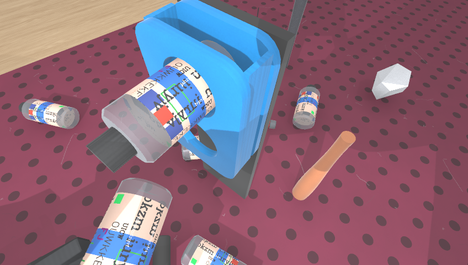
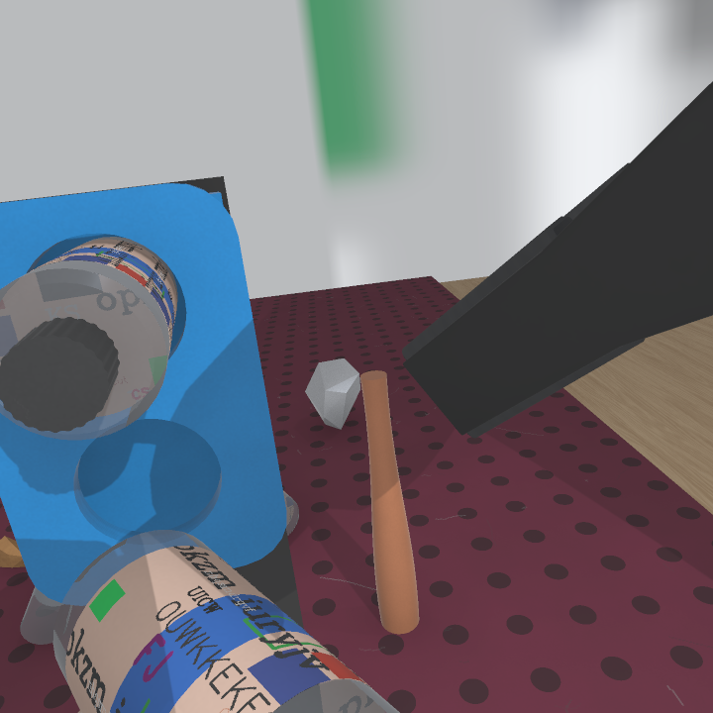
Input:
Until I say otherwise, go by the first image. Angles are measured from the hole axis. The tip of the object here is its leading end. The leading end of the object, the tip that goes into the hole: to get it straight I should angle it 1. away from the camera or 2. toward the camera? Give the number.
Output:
2
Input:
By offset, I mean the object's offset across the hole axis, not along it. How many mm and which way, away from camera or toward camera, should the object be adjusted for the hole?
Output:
1.4 mm toward the camera.
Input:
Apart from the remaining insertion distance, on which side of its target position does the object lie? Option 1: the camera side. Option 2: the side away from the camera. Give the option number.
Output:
2
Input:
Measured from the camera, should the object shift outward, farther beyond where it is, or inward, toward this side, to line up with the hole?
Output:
Inward
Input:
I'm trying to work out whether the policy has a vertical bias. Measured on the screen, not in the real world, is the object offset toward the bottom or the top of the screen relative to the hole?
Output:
Bottom
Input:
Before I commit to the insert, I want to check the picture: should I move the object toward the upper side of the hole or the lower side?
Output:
Move it toward the upper side in the picture.
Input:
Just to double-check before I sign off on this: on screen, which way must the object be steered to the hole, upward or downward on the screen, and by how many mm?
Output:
Upward, 1.7 mm
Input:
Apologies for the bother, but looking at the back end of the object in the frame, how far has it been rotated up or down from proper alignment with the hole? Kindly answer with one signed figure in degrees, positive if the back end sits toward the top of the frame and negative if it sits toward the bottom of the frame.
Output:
-23°
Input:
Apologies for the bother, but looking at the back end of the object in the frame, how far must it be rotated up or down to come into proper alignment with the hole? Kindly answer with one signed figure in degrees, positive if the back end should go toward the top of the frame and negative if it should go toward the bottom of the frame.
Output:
+23°
